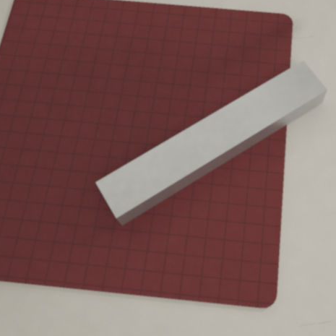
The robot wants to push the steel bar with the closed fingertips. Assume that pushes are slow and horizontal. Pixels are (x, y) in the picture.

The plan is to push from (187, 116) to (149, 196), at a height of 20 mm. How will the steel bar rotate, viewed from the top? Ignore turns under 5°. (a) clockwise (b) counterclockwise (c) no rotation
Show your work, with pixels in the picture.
In the picture, it goes mostly down.
The center of mass is at (216, 140). Projected to the push's height, it's at (215, 136).
The push's line passes left of the center of mass.
Pushing down, left of the center of mass, turns it counterclockwise.
Answer: b
